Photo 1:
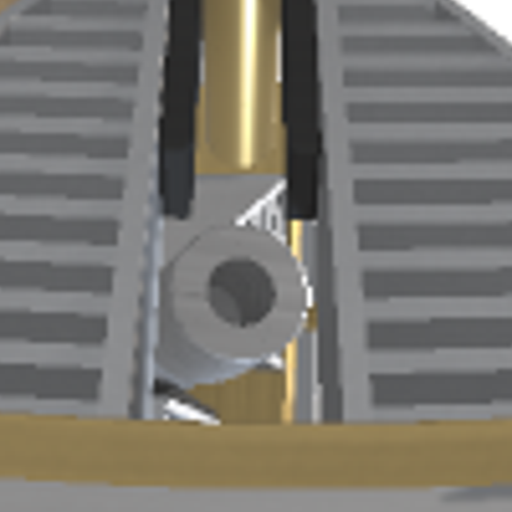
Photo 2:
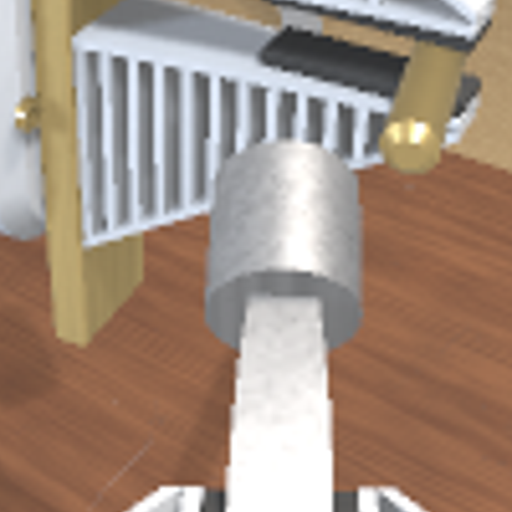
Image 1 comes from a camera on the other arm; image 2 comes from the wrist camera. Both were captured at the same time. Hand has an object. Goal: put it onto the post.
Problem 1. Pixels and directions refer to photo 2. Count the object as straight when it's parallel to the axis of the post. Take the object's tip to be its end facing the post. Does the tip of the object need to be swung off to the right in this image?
Yes.
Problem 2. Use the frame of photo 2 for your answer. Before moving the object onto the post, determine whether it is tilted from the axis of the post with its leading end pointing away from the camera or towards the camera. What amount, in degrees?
13° towards
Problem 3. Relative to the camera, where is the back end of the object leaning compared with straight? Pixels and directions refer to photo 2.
Away from the camera
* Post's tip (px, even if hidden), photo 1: (239, 146)
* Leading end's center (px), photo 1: (241, 291)
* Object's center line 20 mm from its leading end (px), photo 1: (193, 327)
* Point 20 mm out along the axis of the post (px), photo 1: (238, 243)
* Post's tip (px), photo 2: (407, 155)
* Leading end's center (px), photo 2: (285, 188)
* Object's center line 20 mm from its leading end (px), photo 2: (282, 355)
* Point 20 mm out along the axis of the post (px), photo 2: (373, 263)
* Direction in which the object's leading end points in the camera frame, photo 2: [0.01, -0.86, 0.50]
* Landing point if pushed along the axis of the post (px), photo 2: (310, 134)
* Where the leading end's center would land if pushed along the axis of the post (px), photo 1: (242, 240)
